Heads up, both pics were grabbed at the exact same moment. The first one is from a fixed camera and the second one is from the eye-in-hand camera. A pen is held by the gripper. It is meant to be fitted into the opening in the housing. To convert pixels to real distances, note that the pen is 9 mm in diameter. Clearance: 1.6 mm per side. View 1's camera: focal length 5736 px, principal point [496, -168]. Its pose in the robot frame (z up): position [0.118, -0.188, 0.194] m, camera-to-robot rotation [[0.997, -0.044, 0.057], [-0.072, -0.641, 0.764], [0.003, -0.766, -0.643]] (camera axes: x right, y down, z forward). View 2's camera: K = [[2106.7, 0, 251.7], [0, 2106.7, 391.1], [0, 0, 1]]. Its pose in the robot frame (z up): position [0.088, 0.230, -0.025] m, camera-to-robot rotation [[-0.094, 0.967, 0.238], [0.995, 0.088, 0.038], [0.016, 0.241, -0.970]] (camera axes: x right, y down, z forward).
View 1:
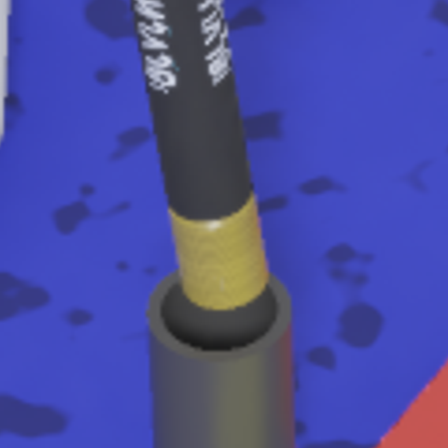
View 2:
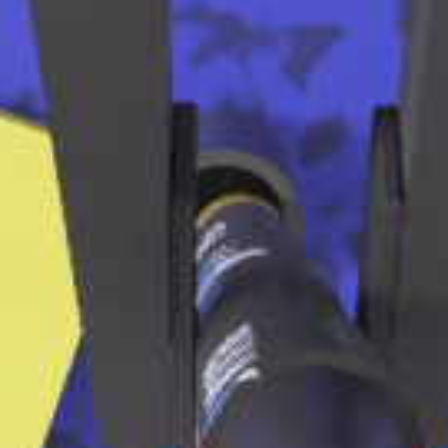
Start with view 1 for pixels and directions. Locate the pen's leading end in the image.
[226, 285]
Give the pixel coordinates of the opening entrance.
[219, 309]
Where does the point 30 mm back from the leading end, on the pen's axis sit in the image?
[188, 70]
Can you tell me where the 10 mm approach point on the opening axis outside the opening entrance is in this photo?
[216, 239]
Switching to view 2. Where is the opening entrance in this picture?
[224, 228]
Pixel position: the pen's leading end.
[239, 241]
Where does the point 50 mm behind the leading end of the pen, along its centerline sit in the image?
[257, 293]
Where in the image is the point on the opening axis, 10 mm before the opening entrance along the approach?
[224, 246]
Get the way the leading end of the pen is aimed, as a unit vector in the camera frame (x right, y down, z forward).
[-0.03, -0.14, 0.99]
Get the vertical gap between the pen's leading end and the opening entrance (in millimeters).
1.9 mm
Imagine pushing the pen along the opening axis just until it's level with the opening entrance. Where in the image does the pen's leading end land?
[239, 238]
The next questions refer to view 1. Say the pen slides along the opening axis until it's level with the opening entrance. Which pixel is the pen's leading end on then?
[226, 298]
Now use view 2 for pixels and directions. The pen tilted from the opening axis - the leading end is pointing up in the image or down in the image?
Down
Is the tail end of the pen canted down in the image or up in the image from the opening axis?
Up
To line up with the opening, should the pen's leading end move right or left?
Left
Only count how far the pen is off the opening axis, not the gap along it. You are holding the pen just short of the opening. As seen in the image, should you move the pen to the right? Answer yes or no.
No
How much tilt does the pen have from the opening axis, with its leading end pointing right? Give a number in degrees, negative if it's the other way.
-1
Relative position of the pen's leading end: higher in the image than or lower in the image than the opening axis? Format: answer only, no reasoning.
Lower
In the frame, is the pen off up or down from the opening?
down
